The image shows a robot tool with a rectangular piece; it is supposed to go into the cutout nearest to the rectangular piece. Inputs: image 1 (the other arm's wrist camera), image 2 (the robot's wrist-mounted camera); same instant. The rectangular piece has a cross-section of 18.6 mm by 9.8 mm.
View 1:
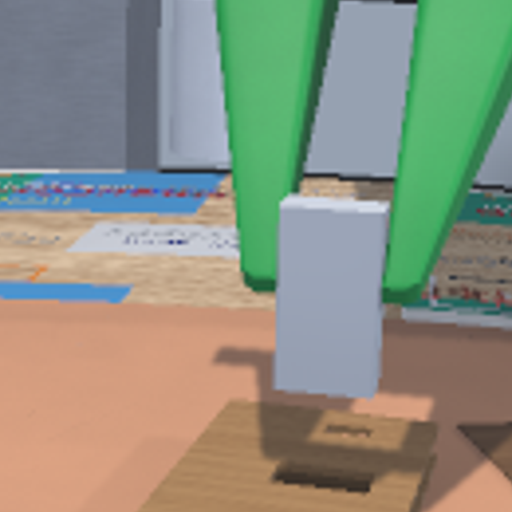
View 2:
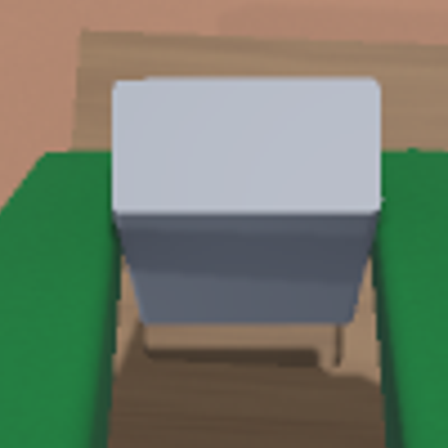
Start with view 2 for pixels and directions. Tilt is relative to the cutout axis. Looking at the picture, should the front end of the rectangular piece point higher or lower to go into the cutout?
higher
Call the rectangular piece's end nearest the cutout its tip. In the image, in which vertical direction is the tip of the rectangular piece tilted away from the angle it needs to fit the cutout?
Down
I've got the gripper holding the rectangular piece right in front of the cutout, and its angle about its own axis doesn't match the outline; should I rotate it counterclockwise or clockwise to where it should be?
Rotate it 3° clockwise.
